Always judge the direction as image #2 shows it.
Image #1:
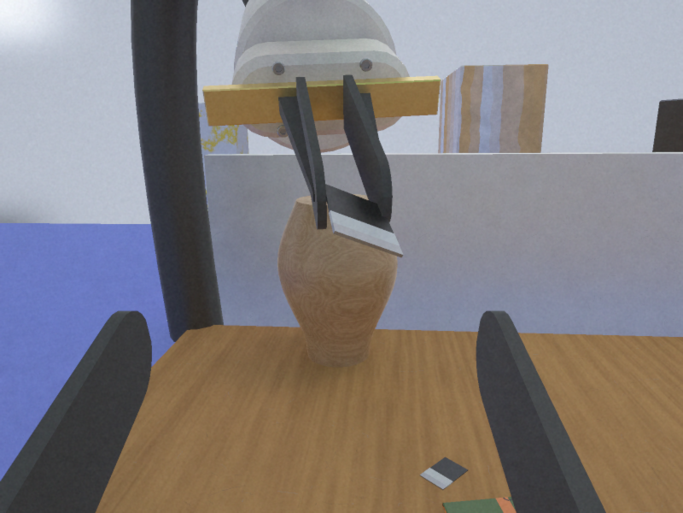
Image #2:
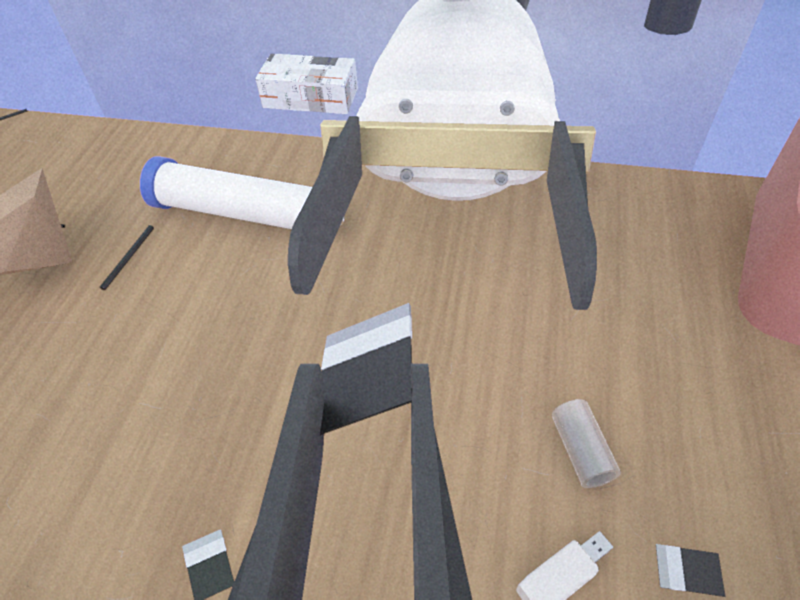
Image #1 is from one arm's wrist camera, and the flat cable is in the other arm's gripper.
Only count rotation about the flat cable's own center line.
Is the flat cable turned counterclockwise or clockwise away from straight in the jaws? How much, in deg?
Counterclockwise, 26°
